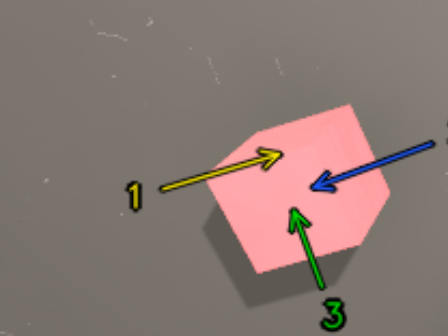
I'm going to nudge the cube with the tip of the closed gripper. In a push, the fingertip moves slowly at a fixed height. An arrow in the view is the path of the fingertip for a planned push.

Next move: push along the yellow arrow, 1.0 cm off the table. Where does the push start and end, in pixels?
From [162, 189] to [278, 154]

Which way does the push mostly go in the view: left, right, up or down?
right

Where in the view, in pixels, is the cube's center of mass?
[305, 185]

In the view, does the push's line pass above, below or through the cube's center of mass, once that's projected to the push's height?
Above it

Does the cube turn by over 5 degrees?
Yes
